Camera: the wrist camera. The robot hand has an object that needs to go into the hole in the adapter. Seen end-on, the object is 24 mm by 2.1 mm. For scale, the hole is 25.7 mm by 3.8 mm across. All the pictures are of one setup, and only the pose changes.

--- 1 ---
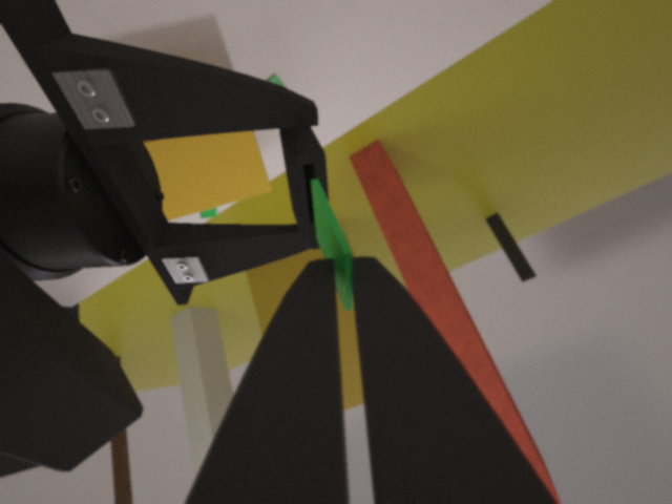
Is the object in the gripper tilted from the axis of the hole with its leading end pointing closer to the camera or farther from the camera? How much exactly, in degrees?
closer, 2°

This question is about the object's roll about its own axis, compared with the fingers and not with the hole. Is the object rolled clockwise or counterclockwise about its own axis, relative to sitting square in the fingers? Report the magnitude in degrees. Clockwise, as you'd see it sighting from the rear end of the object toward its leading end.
0°

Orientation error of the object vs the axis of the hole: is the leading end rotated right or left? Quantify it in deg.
left, 1°
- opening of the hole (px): x=312, y=195
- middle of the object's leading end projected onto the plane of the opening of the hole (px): x=306, y=185
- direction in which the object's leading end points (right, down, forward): [-0.29, -0.68, 0.67]

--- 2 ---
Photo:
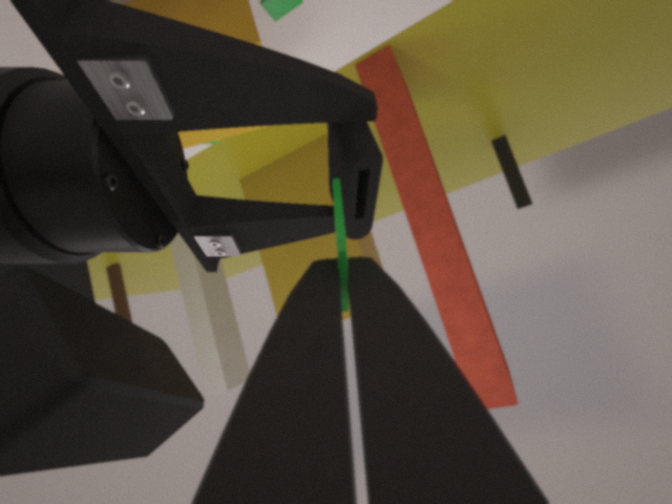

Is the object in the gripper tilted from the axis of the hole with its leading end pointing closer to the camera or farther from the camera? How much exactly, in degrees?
farther, 18°

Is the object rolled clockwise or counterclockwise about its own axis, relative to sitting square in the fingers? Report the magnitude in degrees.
0°

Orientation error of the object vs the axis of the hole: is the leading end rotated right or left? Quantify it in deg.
right, 7°
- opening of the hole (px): x=362, y=196
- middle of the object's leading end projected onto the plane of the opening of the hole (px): x=333, y=197
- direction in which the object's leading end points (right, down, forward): [-0.05, -0.69, 0.72]

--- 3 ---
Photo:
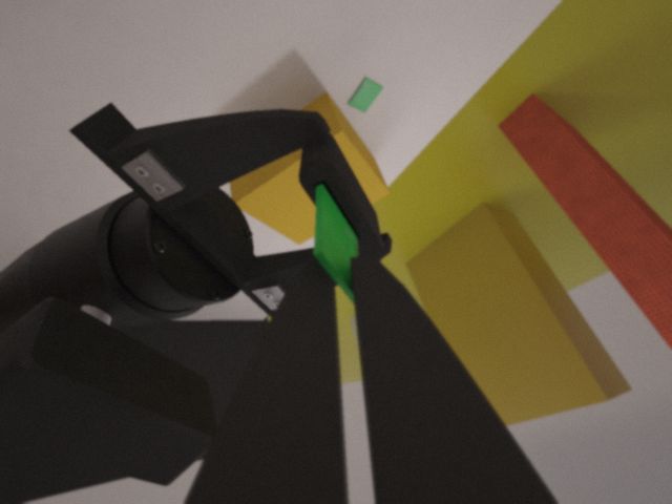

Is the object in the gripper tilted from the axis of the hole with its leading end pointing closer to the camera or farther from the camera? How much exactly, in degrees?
0°

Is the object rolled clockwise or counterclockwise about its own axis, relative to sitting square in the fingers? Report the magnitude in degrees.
counterclockwise, 26°

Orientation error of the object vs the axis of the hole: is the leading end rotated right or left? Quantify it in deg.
0°
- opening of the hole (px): x=338, y=213
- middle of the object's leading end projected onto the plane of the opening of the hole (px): x=337, y=212
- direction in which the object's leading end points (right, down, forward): [-0.02, -0.65, 0.76]

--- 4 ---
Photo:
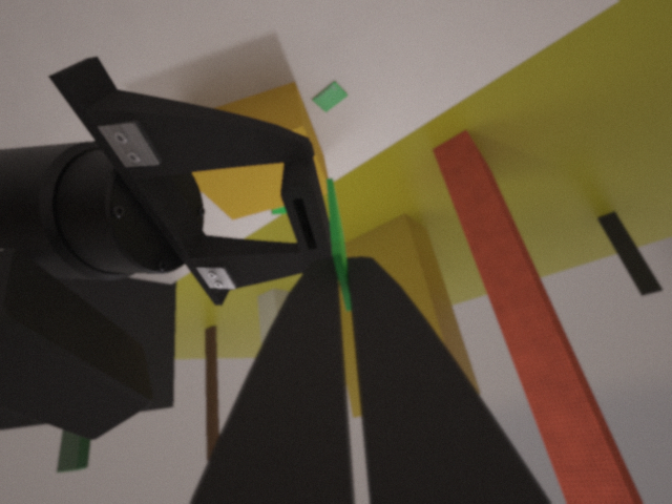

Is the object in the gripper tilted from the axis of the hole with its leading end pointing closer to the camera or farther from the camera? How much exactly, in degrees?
closer, 1°

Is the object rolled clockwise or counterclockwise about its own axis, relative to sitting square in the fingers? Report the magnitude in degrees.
counterclockwise, 7°

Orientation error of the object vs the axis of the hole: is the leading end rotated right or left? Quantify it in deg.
left, 1°
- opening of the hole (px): x=305, y=225
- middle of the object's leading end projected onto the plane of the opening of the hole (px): x=333, y=186
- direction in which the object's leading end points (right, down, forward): [-0.07, -0.71, 0.70]

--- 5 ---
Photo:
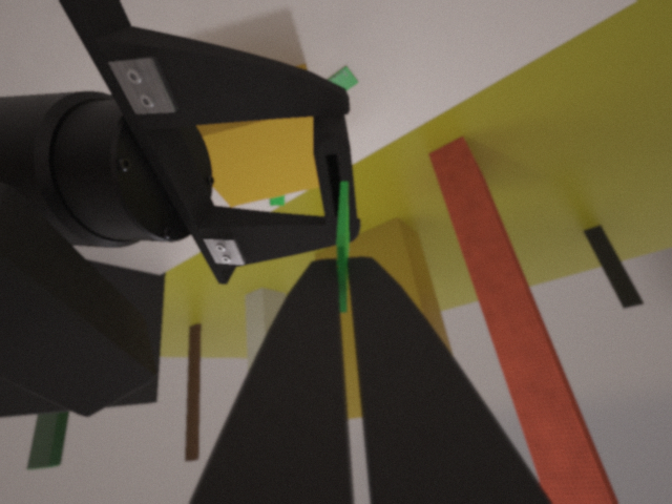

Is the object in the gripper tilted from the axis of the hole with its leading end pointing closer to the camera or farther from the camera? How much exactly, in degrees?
farther, 5°

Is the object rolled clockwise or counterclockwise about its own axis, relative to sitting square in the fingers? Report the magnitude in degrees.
0°

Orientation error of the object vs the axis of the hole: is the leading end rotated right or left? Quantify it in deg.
right, 5°
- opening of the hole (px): x=335, y=187
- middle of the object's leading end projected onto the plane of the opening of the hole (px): x=342, y=192
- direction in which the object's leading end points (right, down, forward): [0.05, -0.64, 0.77]

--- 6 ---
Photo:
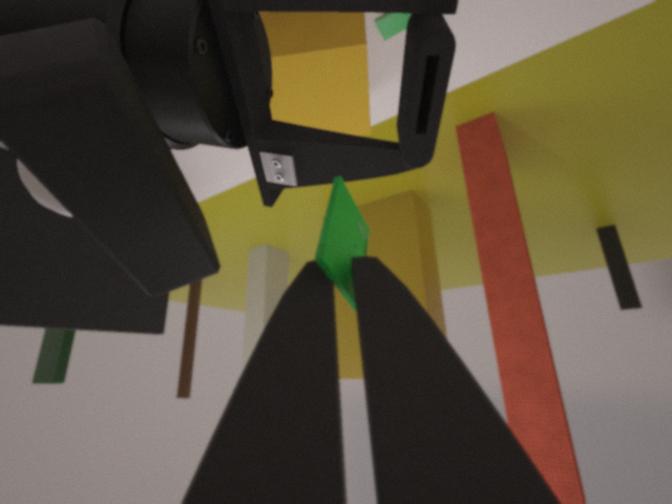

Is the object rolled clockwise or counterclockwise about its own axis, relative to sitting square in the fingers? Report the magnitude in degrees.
counterclockwise, 23°

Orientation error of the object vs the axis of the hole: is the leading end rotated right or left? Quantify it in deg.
right, 6°
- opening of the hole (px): x=426, y=98
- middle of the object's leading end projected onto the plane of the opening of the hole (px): x=354, y=152
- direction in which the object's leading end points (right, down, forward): [0.15, -0.75, 0.64]

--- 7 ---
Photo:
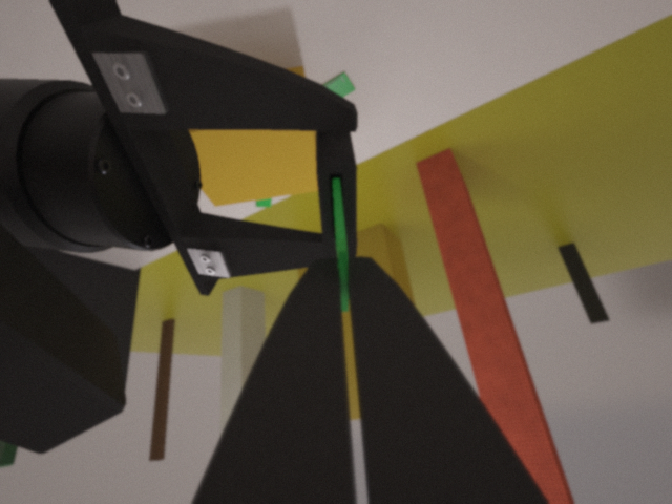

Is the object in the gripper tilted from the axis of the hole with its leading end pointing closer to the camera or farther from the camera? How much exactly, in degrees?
0°

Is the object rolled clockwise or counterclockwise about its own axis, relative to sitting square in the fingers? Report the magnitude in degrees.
0°

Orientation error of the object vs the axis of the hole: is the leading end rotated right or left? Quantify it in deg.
0°
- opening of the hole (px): x=337, y=208
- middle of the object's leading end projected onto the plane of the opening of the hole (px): x=337, y=208
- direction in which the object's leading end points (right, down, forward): [-0.05, -0.69, 0.72]

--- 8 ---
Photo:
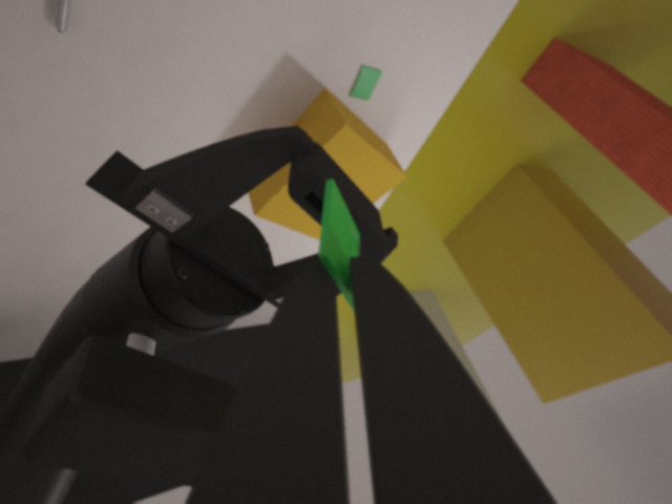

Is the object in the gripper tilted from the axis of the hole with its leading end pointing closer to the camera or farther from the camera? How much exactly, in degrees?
closer, 3°

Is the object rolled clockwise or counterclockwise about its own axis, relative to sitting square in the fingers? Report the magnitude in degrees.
counterclockwise, 20°

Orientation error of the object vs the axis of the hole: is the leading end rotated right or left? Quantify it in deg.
right, 5°
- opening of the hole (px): x=333, y=219
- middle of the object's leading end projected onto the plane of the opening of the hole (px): x=343, y=205
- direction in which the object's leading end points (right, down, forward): [0.04, -0.71, 0.70]
